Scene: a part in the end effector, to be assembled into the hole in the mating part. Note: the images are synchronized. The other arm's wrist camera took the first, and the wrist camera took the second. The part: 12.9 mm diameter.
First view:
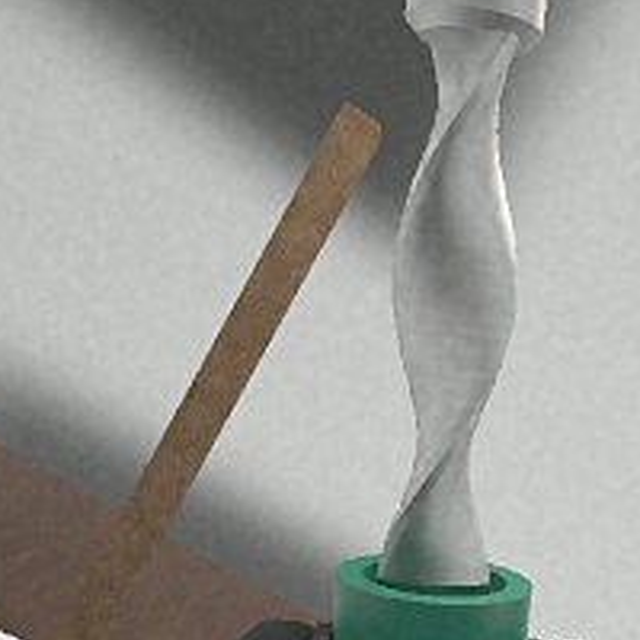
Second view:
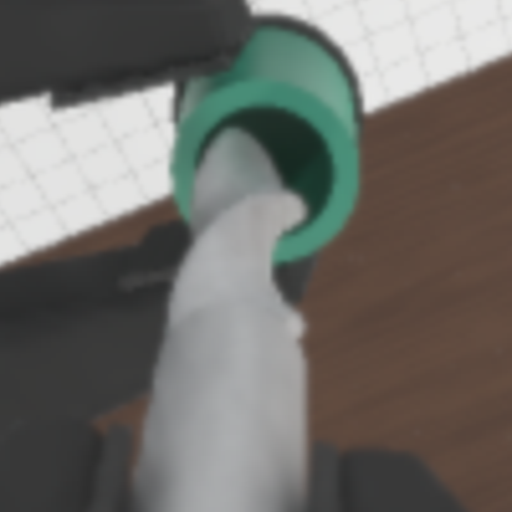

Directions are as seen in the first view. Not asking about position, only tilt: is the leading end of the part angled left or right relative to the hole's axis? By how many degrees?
0°
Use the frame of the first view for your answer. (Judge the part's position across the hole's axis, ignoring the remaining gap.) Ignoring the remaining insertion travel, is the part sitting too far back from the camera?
No.
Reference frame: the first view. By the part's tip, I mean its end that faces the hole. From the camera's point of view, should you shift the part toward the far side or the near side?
The far side
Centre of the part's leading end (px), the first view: [433, 578]
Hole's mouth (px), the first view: [435, 576]
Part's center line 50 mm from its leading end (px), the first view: [470, 72]
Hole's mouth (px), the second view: [264, 174]
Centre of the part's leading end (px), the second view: [251, 176]
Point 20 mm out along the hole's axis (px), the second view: [261, 233]
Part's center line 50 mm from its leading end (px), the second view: [233, 352]
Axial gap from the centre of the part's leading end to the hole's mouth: 0.2 mm
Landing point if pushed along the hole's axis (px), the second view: [251, 176]
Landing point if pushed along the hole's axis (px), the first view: [433, 580]
